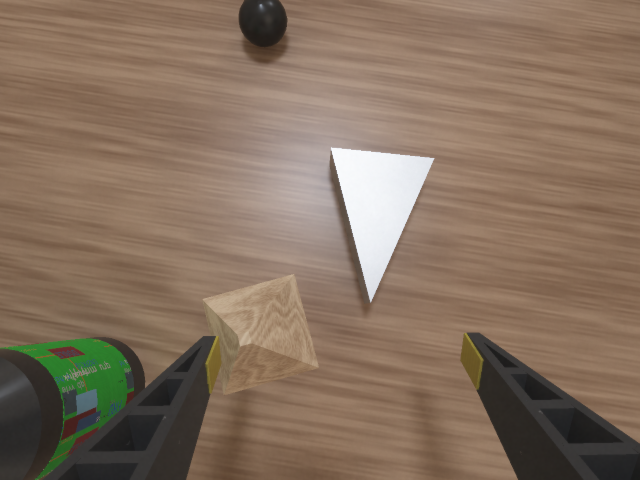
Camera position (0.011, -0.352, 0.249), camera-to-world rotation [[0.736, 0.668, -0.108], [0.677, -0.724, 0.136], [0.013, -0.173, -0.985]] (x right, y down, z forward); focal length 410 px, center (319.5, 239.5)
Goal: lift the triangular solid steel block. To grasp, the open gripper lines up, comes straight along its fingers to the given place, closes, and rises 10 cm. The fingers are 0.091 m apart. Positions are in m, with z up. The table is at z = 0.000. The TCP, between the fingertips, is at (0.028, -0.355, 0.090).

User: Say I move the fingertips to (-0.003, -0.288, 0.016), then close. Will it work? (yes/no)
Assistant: yes
